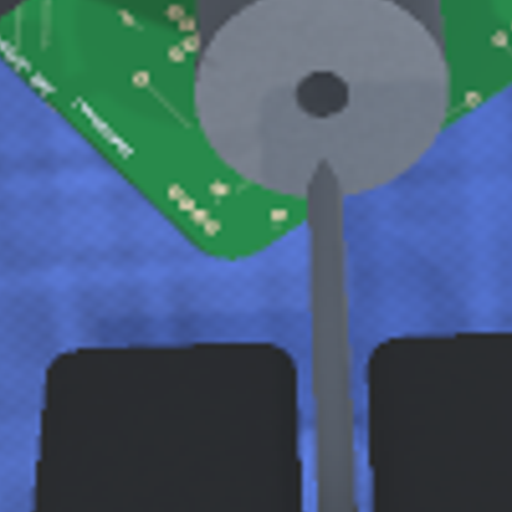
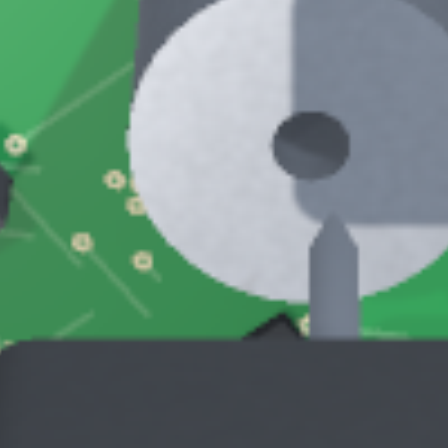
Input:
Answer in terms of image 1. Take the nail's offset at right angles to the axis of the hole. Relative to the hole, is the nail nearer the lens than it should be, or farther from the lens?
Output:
Farther

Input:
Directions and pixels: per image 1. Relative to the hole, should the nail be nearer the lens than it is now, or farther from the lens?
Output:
Nearer

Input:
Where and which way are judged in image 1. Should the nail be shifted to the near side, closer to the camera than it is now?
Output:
Yes
